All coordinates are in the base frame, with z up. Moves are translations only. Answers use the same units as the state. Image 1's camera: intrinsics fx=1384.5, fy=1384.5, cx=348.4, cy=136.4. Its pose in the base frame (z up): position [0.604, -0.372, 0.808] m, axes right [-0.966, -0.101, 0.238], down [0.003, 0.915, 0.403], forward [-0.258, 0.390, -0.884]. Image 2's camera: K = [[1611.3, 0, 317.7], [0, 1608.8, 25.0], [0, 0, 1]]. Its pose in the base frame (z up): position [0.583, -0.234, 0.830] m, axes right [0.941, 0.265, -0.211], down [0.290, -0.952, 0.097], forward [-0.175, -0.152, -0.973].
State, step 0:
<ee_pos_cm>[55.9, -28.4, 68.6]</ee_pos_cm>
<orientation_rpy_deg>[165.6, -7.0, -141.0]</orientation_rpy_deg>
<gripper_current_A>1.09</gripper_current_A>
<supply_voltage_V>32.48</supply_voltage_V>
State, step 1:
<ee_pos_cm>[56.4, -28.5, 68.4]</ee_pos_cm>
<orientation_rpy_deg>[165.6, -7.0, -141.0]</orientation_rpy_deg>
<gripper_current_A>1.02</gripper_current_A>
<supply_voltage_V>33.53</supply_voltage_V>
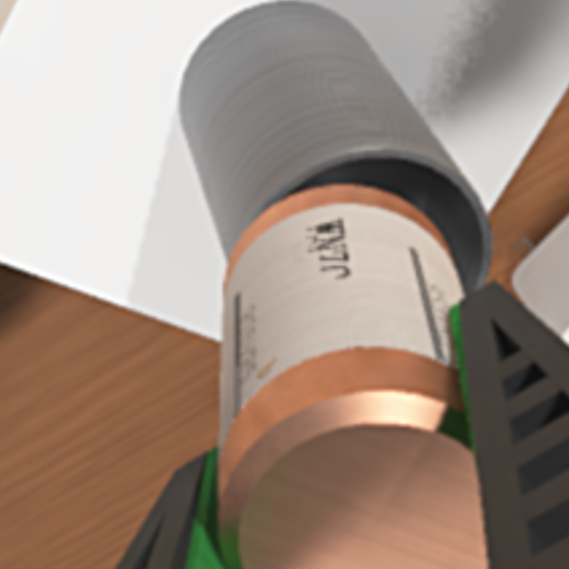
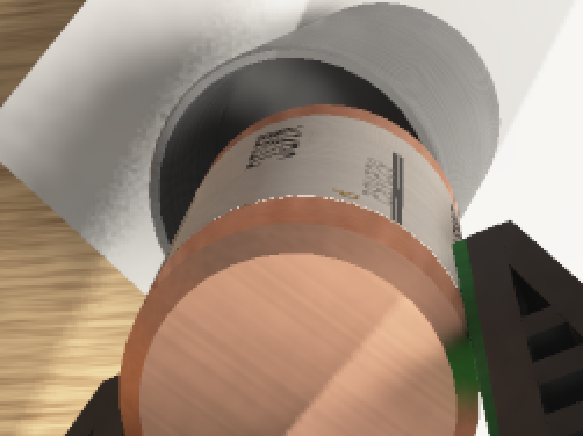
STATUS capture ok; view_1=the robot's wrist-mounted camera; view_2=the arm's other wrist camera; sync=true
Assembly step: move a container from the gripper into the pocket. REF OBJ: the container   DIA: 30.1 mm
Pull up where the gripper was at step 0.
[55.9, -28.4, 68.6]
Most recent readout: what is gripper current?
1.02 A
